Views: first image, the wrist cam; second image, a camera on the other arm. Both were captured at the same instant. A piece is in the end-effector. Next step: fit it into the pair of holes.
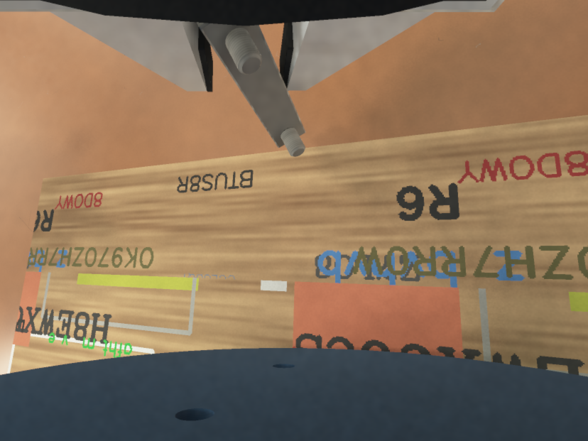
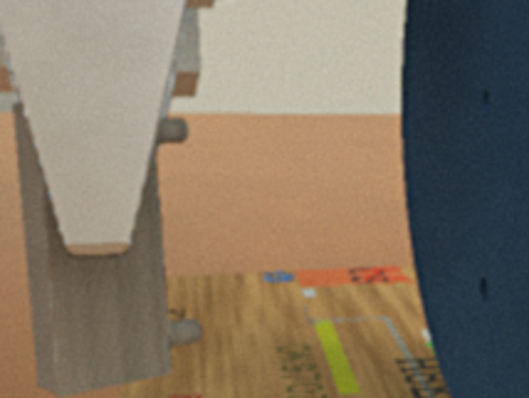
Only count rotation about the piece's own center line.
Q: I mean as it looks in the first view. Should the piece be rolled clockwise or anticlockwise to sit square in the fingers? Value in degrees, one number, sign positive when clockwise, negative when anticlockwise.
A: 22
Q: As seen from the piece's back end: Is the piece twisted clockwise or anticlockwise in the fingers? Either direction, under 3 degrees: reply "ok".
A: Clockwise
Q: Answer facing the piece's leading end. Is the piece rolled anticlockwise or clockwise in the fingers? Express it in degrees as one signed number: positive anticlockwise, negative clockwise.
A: 22
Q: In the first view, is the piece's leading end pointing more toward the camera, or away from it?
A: Toward
